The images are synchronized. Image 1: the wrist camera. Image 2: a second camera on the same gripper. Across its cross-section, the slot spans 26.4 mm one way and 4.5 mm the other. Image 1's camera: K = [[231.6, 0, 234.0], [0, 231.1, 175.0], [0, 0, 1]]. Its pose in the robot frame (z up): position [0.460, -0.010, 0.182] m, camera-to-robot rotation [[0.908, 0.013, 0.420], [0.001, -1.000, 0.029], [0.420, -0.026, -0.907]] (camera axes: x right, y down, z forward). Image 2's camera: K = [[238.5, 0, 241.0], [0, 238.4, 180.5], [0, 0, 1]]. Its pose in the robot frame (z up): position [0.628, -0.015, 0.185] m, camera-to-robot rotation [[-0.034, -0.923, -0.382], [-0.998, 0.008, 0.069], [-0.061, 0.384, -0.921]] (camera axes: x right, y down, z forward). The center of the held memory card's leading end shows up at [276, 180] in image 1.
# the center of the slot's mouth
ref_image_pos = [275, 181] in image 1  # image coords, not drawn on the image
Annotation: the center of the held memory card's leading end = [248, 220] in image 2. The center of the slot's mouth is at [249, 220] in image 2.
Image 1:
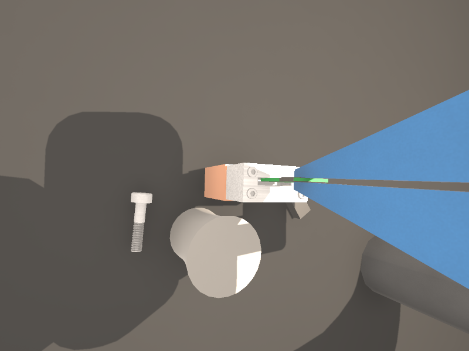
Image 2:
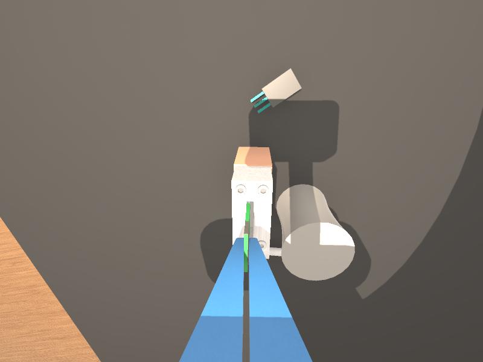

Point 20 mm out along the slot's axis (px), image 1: [295, 181]
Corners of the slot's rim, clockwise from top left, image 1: [258, 177], [291, 179], [291, 185], [258, 184]
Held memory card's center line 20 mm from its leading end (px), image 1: [296, 180]
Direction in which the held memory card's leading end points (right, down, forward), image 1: [-0.42, 0.03, 0.91]
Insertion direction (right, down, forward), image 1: [-0.42, 0.03, 0.91]
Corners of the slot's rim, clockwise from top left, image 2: [246, 201], [253, 201], [253, 237], [246, 237]
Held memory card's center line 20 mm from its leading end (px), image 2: [246, 239]
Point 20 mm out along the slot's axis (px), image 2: [248, 239]
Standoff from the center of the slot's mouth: 0.2 mm
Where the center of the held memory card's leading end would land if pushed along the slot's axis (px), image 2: [248, 220]
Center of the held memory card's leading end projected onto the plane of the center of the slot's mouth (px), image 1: [275, 180]
